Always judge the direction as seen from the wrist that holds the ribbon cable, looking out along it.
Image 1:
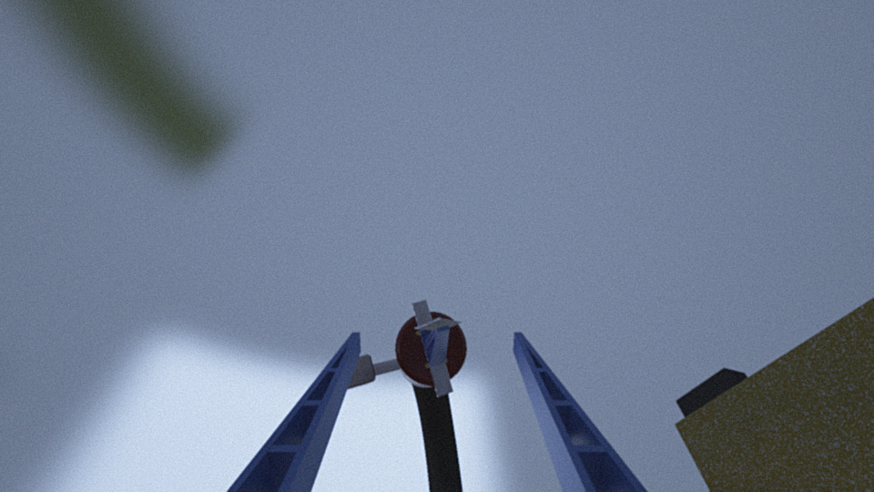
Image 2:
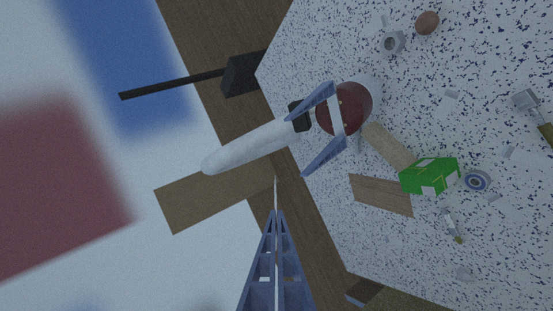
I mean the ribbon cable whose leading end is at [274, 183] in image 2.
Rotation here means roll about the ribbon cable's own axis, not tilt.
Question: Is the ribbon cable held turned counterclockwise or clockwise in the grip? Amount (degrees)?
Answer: clockwise, 2°
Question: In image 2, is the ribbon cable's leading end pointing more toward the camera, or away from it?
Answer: away
